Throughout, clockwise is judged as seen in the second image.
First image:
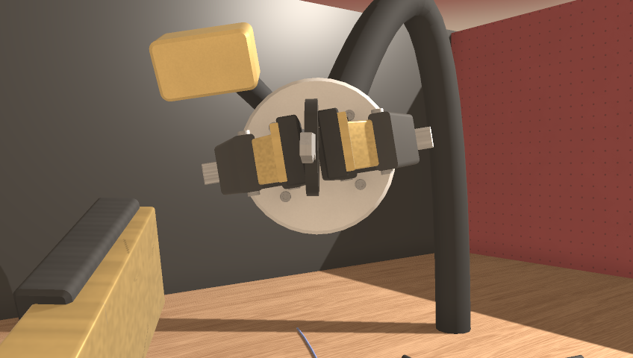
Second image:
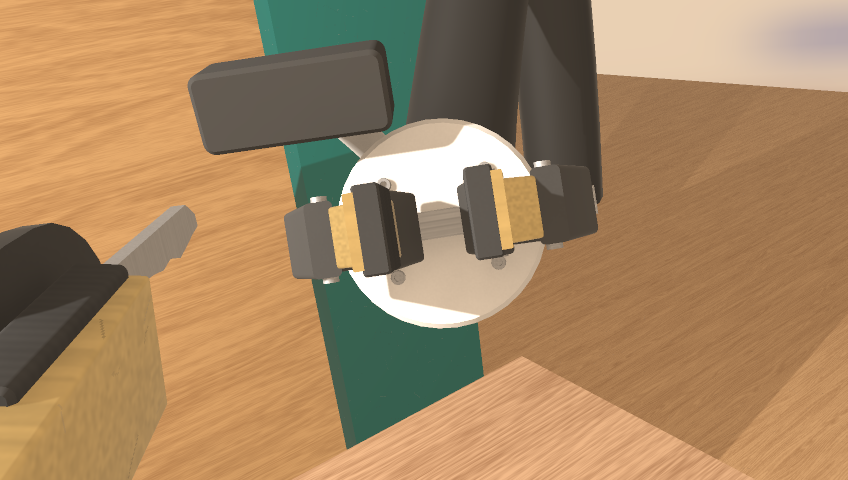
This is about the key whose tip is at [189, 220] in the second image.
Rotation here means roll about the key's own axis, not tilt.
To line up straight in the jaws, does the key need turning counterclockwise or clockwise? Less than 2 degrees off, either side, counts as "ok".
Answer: clockwise

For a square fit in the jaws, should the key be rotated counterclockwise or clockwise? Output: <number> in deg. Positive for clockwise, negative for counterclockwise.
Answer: 8.5
